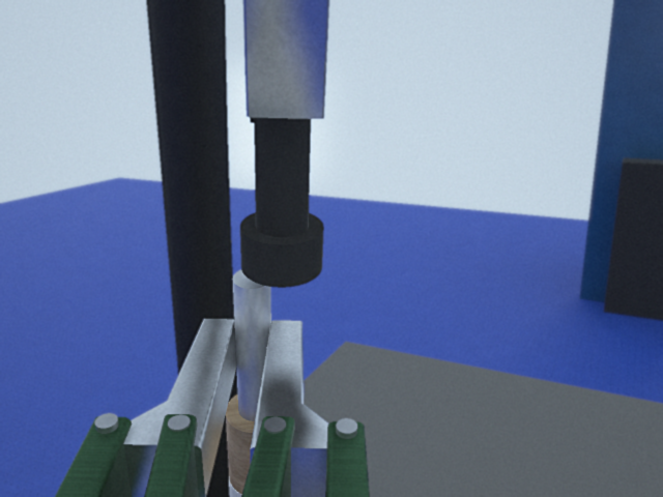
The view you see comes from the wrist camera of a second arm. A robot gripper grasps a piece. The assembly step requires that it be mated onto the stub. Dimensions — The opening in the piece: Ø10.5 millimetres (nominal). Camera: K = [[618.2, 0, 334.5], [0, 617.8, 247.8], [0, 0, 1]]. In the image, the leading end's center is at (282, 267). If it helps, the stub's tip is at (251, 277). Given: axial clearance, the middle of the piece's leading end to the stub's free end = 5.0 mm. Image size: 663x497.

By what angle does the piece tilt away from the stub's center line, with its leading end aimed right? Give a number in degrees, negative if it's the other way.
0
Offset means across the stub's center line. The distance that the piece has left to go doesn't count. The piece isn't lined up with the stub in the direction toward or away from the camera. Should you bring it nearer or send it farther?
Farther
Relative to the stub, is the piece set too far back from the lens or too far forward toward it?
Too far forward toward the lens, 2.6 mm.
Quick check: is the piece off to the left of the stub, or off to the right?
It's off to the right.
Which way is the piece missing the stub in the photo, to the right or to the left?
It's missing it to the right.
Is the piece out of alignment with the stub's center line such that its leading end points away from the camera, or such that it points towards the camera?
towards
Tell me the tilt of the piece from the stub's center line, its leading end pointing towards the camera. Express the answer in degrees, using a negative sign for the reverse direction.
+4
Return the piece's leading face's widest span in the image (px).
81 px
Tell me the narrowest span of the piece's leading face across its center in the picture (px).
40 px
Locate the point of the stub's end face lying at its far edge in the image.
(252, 267)
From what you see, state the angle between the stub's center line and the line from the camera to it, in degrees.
56°
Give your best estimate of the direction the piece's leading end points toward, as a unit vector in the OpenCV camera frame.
[-0.04, 0.88, 0.46]
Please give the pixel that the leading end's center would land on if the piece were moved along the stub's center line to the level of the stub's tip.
(281, 283)
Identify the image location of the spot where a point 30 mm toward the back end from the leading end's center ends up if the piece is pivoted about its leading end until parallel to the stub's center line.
(282, 158)
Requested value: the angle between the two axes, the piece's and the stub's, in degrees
4°
